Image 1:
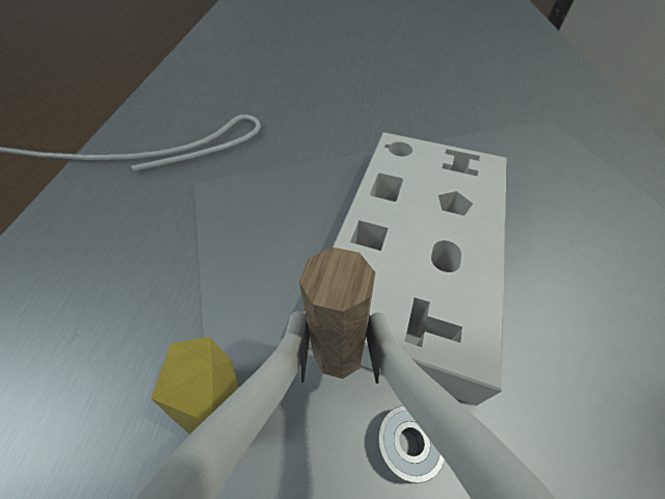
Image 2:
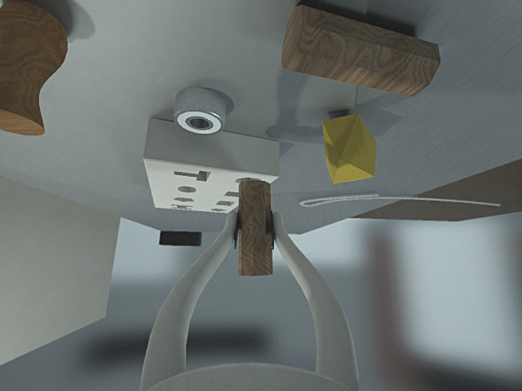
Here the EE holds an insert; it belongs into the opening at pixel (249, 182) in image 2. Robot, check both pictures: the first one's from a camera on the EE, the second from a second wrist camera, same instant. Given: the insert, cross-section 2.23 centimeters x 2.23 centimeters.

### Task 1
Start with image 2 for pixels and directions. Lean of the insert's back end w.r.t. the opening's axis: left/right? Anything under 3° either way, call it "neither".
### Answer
neither

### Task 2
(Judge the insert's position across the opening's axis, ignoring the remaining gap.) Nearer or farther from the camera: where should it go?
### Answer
farther

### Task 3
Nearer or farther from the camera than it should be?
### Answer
nearer

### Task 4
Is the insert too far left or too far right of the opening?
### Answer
right

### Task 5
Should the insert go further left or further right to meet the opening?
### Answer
left
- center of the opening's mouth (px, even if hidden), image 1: (346, 298)
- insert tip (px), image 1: (338, 352)
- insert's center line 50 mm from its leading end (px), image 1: (338, 300)
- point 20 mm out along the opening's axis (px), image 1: (348, 280)
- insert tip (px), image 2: (254, 184)
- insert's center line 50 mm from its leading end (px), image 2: (255, 252)
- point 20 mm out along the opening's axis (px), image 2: (248, 203)
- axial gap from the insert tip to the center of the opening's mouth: 12.7 mm
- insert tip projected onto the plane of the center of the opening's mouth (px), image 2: (254, 168)
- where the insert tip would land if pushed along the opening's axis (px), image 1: (338, 361)

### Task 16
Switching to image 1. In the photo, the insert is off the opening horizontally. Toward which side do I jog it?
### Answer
The right side

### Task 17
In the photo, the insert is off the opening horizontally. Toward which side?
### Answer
The left side
